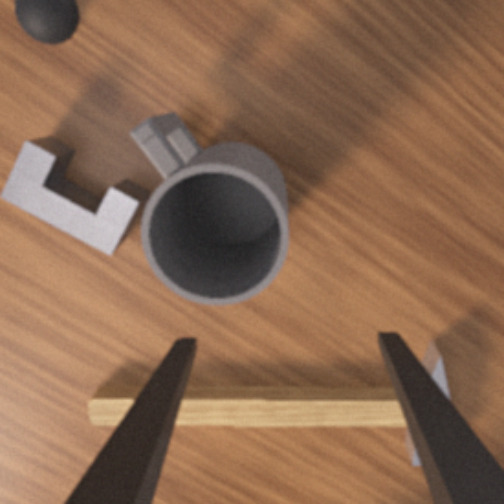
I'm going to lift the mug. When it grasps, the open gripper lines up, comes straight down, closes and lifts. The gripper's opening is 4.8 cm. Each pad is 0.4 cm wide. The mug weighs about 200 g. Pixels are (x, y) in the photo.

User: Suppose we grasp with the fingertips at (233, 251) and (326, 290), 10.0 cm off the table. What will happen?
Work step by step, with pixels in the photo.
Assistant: Way in: clear.
Between the pads: nothing. They close 0.6 cm short of it.
Answer: The fingers miss it, and close on air.
